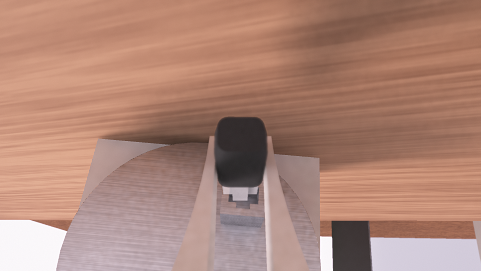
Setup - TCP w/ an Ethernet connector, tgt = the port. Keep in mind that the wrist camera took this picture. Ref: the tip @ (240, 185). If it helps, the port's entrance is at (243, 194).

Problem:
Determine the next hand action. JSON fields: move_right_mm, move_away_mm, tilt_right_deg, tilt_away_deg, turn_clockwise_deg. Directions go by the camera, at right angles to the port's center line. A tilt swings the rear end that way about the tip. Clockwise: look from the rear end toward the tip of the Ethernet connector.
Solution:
{"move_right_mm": 1.8, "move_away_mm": 3.1, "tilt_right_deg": 1, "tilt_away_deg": 0, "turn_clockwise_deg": 5}

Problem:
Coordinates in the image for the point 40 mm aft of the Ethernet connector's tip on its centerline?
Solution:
(240, 136)

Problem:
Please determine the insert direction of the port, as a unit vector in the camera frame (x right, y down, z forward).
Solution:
[-0.03, 0.43, 0.90]

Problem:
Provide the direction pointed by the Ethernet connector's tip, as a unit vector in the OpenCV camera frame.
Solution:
[-0.01, 0.43, 0.90]

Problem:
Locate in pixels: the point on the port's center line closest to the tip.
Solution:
(246, 177)

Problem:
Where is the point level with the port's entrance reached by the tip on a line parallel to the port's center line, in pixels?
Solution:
(238, 201)
